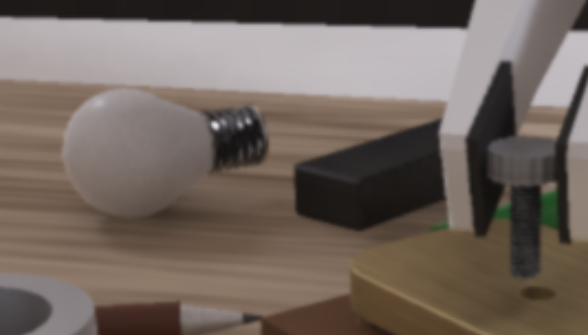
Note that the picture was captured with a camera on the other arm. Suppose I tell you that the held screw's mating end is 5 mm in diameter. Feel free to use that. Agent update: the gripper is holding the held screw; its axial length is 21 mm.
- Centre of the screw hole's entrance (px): (537, 293)
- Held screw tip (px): (525, 274)
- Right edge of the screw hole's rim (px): (555, 293)
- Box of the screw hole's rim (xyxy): [518, 286, 555, 299]
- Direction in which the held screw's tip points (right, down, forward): [0.02, 0.88, 0.48]
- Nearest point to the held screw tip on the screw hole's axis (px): (537, 279)
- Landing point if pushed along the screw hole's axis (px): (524, 287)
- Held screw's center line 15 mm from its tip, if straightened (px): (528, 182)
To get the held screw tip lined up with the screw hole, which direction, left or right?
Right
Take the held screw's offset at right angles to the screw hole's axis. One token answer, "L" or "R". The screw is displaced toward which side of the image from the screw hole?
L
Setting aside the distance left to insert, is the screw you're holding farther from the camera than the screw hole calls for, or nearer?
Farther
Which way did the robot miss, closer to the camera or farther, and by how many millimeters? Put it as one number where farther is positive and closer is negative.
+2.4 mm
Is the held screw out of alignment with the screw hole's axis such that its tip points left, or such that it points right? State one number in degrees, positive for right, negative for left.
1
